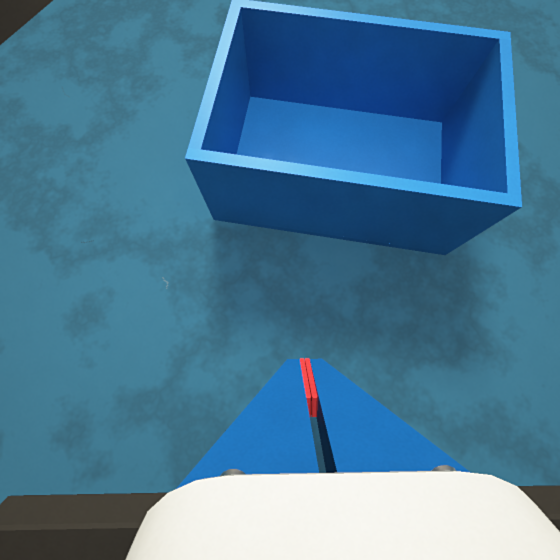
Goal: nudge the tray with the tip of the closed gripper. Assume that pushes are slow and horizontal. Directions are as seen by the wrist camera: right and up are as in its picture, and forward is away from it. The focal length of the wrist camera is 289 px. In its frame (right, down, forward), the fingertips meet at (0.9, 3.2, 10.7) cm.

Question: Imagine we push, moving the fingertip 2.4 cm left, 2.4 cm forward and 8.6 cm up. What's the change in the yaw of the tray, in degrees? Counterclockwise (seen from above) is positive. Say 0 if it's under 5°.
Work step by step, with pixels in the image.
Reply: The push goes from (304, 366) to (247, 160).
In the image, it goes mostly up.
The center of mass is at (343, 144). Projected to the push's height, it's at (338, 160).
The push's line passes left of the center of mass.
Pushing up, left of the center of mass, turns it clockwise.
Answer: -28

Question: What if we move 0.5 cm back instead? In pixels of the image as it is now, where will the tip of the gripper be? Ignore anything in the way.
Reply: (305, 371)

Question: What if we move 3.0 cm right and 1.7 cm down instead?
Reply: (384, 411)
